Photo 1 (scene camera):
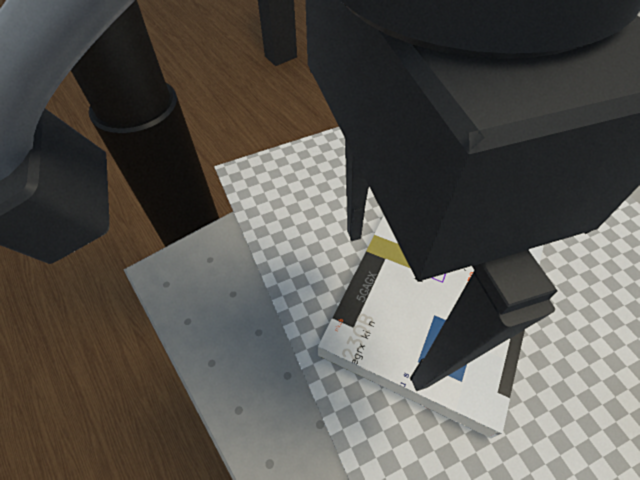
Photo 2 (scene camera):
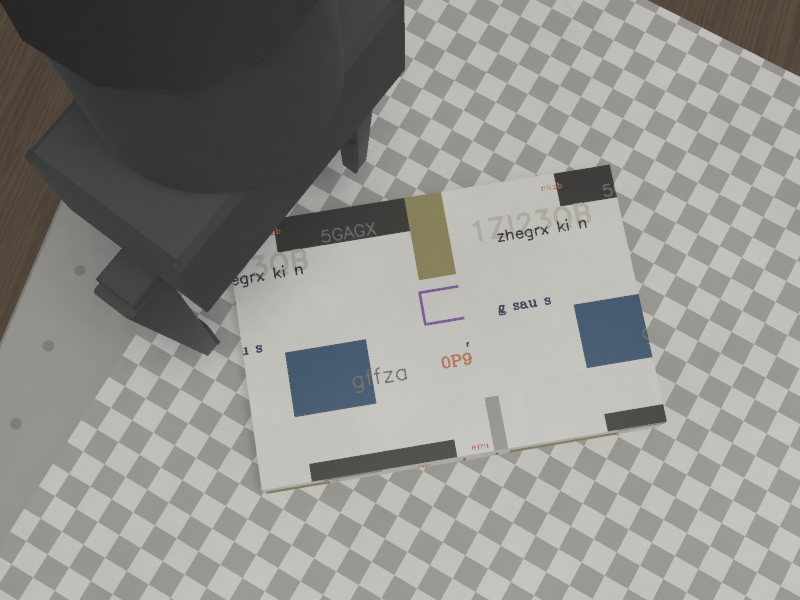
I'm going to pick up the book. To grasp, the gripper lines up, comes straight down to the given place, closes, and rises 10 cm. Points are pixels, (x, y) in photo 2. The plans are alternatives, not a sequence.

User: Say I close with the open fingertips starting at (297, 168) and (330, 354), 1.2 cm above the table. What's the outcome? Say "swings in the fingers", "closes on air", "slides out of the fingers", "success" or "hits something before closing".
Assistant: hits something before closing

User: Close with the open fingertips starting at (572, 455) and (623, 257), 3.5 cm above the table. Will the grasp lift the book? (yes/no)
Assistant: no
